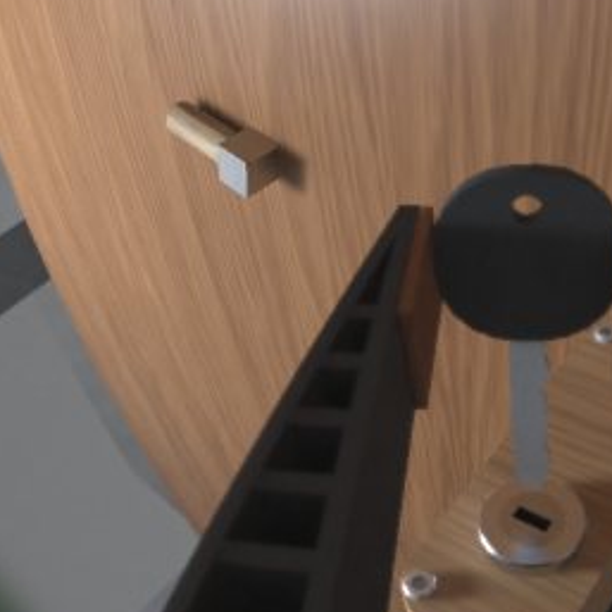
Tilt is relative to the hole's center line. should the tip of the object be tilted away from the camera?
yes
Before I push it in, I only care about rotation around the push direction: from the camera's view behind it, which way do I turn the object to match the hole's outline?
Clockwise
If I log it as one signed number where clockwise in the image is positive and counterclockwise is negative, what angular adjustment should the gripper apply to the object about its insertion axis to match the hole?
29°
